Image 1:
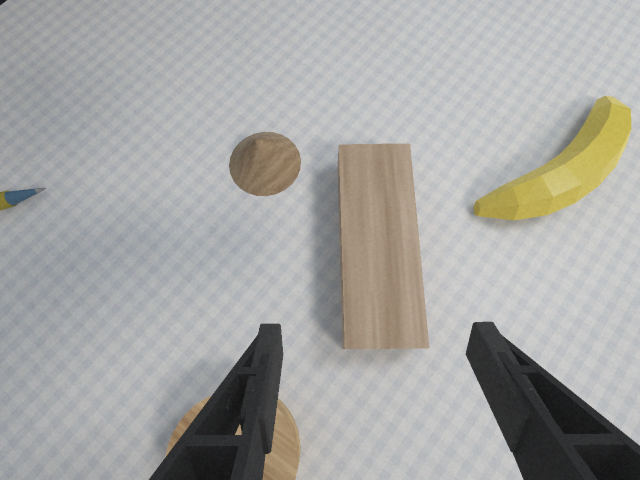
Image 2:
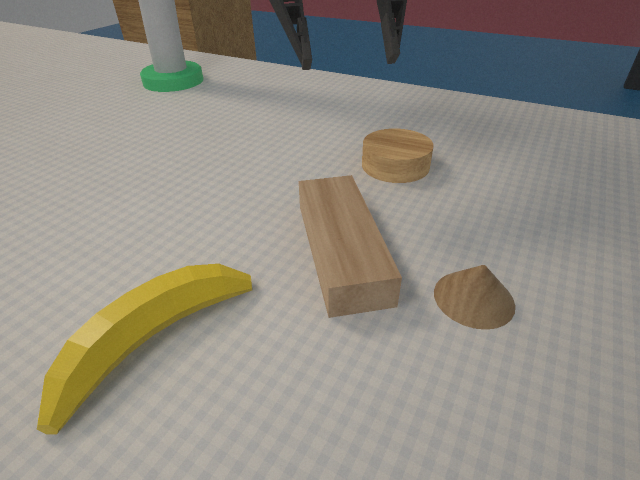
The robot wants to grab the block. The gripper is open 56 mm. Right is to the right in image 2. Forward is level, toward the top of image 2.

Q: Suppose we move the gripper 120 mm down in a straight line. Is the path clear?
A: No.
